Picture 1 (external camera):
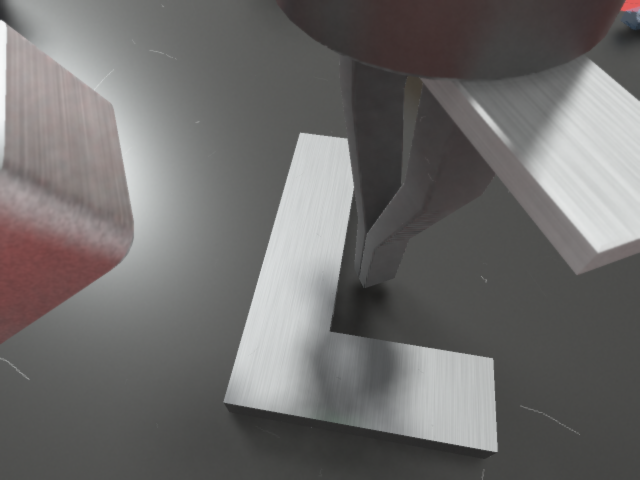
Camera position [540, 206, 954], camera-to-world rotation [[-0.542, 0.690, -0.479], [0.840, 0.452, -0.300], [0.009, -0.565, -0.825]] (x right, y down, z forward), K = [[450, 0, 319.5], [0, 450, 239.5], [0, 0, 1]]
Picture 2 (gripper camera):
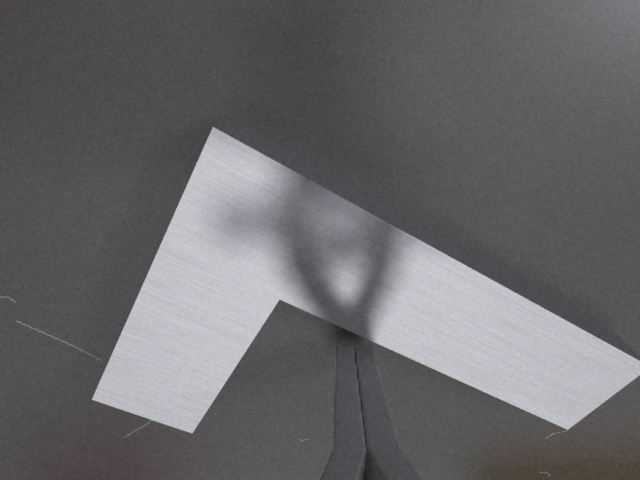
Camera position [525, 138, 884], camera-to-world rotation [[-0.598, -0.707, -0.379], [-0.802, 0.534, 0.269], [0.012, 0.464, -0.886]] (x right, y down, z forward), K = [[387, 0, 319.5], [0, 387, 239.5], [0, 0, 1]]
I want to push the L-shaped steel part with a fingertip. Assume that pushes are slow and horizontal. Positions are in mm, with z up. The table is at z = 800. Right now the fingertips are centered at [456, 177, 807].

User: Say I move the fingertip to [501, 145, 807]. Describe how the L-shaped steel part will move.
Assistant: It slides, and turns counterclockwise by about 30° (seen from above).
